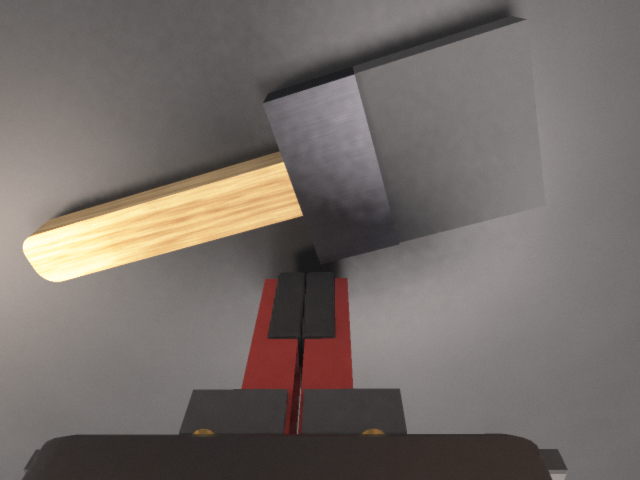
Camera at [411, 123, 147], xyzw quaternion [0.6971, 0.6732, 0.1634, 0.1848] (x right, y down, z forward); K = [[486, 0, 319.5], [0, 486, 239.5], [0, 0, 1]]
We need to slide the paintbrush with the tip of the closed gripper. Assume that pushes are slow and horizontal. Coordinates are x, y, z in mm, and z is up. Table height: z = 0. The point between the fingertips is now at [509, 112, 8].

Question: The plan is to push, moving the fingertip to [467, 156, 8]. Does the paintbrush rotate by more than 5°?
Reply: Yes.

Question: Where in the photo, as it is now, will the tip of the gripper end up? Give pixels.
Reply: [443, 180]
